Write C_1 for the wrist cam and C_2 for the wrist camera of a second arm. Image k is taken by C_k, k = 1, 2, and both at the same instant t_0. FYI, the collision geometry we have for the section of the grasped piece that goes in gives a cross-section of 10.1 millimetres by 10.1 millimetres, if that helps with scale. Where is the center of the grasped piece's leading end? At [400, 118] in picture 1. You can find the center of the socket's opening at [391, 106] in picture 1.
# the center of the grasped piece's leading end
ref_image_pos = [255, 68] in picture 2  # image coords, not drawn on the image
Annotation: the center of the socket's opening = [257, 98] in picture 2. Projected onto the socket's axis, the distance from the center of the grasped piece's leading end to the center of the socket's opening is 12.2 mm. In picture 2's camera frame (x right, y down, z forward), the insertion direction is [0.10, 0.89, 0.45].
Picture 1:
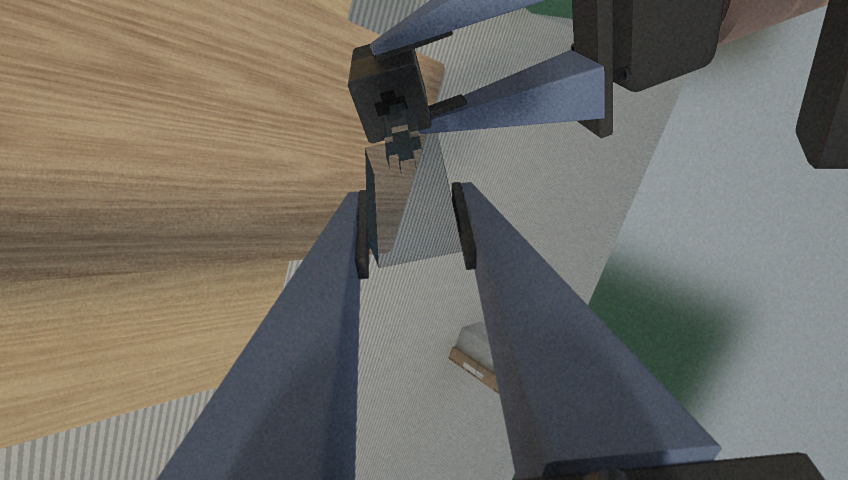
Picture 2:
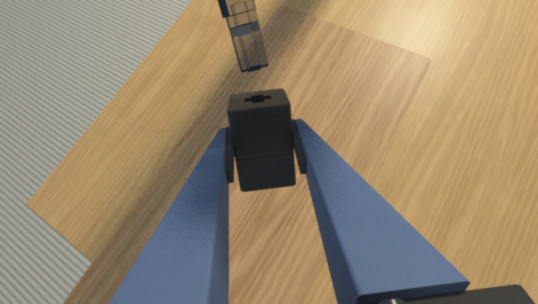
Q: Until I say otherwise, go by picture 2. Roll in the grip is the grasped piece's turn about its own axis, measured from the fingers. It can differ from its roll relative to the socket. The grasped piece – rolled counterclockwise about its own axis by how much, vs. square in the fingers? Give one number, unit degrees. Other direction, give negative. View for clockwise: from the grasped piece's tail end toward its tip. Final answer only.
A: 8
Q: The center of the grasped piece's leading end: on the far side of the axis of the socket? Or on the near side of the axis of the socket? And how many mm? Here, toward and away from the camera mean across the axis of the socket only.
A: 3 mm to the near side
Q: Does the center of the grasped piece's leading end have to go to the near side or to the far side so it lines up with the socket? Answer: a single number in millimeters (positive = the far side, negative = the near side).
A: 3
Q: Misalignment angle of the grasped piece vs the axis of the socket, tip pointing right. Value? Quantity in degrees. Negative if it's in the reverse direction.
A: 8
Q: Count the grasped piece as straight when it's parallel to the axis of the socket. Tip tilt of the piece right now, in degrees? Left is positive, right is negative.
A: -8°
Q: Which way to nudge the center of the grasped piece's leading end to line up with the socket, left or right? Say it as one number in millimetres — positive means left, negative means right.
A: 0
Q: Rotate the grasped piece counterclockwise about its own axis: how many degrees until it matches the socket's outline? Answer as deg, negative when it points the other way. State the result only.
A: 3
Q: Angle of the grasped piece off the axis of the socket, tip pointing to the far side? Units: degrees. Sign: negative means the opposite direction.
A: 0
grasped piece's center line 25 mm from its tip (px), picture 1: [406, 167]
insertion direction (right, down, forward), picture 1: [-0.07, -0.63, 0.77]
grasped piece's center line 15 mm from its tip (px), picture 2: [243, 24]
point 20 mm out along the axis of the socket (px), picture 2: [251, 44]
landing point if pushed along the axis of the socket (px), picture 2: [259, 100]
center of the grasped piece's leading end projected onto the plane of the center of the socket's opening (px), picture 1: [399, 102]
